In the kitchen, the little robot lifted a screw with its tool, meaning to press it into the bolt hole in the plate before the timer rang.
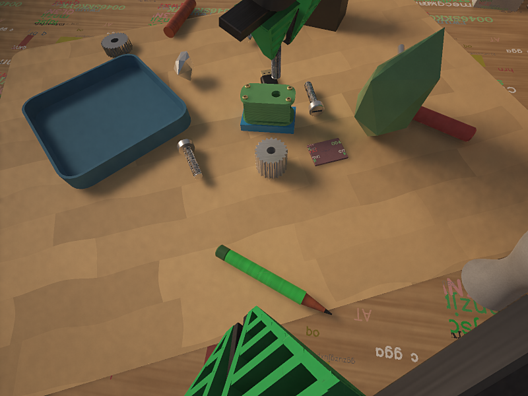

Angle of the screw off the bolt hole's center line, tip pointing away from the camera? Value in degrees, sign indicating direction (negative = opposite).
0
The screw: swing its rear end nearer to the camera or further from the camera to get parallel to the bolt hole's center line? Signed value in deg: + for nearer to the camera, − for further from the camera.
0
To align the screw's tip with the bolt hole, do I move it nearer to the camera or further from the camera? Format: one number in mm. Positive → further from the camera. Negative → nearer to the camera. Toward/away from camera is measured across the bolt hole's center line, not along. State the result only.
-0.2
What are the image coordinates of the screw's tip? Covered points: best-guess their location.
[276, 76]
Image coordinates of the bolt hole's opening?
[276, 93]
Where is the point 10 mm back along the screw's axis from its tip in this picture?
[276, 65]
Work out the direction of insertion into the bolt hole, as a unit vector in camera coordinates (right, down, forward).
[0.04, 0.49, 0.87]
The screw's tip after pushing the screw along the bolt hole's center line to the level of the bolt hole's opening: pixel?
[276, 93]
